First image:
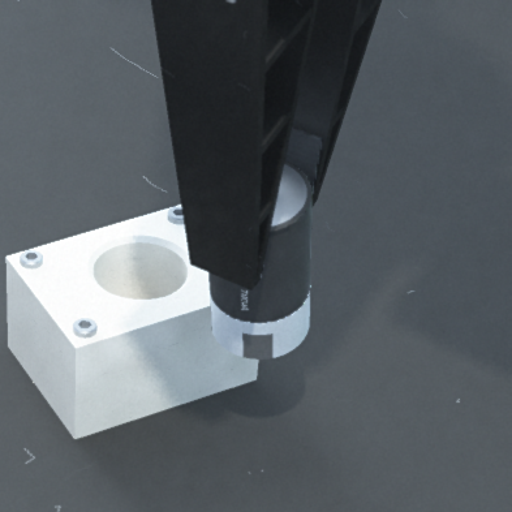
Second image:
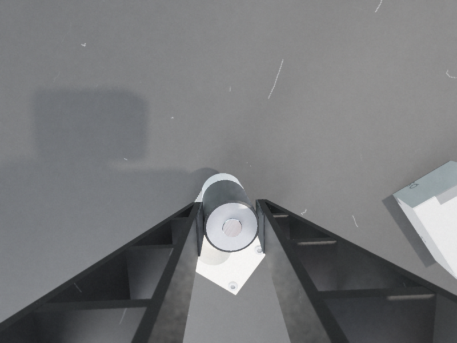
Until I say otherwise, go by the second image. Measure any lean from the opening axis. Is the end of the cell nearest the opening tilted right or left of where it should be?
left
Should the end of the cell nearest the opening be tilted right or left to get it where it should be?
right
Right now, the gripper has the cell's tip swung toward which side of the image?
Left
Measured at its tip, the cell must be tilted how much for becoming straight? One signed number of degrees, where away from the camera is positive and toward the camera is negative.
-4°
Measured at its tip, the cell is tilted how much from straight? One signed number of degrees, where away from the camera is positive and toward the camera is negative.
+4°
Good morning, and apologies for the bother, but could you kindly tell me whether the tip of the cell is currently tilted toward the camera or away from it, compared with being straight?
Away
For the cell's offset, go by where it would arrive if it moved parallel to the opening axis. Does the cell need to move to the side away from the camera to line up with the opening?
Yes
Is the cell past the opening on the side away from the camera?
No
